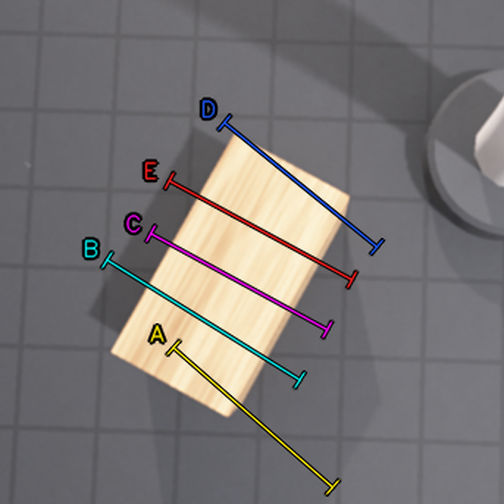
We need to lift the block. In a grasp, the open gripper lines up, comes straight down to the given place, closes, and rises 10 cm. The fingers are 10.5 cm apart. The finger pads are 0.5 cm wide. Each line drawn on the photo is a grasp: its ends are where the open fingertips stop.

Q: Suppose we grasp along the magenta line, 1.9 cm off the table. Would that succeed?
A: Yes.
